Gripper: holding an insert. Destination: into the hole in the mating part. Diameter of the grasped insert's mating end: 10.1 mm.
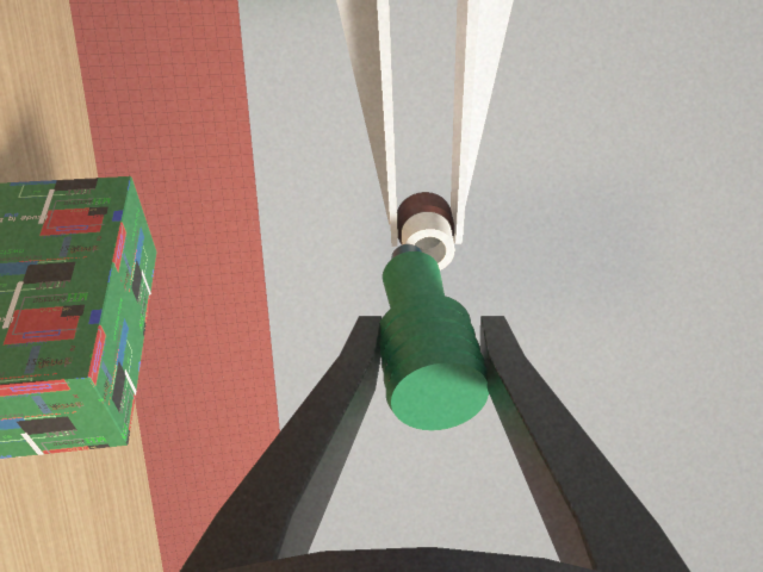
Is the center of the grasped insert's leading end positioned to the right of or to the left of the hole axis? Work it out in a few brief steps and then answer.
Tip at (406, 256), hole at (428, 251)
Gap along the axis ≈ 2.2 mm
Pushed straight in, it lands at (406, 252)
Its miss has a component of 22.4 px left
Scale that way ≈ 3.14 px/mm
Offset = 22.4 / 3.14 = 7.1 mm
So: Left
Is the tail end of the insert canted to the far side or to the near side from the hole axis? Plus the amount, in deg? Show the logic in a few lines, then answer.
Tip at (406, 256)
50 mm back along its center line: (433, 369)
If it were straight, that would be at (416, 366)
The difference has a component of 5.8 px to the far side
At about 2.91 px/mm, that's 5.8 / 2.91 = 2.0 mm
Its tail end leans asin(2.0 / 50) = 2° that way, so its tip points to the near side
So: 2 deg to the far side
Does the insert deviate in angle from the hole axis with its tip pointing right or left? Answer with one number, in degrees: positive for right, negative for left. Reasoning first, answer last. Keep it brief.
Tip at (406, 256)
50 mm back along its center line: (433, 369)
If it were straight, that would be at (416, 366)
The difference has a component of 16.8 px right
At about 4.0 px/mm, that's 16.8 / 4.0 = 4.2 mm
Its tail end leans asin(4.2 / 50) = 5° that way, so its tip points left
So: -5
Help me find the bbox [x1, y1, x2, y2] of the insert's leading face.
[391, 243, 421, 268]
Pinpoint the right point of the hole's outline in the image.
(445, 249)
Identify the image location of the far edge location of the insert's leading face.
(408, 268)
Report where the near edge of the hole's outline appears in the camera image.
(427, 237)
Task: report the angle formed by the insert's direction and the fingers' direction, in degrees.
21
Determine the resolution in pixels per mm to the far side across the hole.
2.6
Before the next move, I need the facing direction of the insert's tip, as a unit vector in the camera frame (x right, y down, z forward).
[-0.10, -0.61, 0.79]
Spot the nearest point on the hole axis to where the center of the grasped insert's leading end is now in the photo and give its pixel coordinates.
(429, 255)
